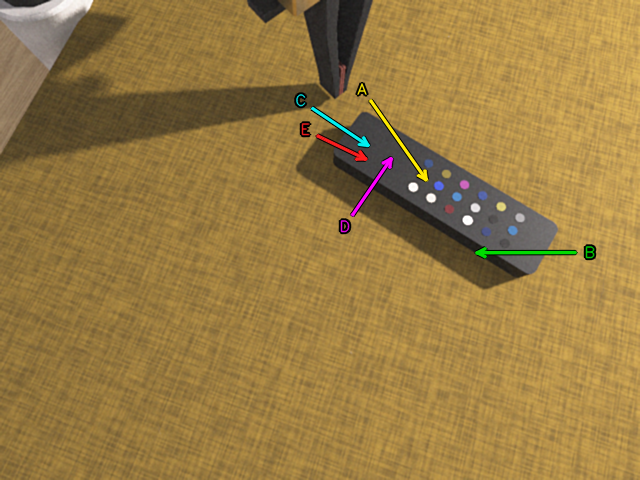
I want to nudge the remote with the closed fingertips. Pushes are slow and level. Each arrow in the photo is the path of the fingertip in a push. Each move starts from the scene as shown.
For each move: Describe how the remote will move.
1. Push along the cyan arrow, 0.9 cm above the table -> It slides along with almost no turn.
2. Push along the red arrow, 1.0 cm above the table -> It slides along with almost no turn.
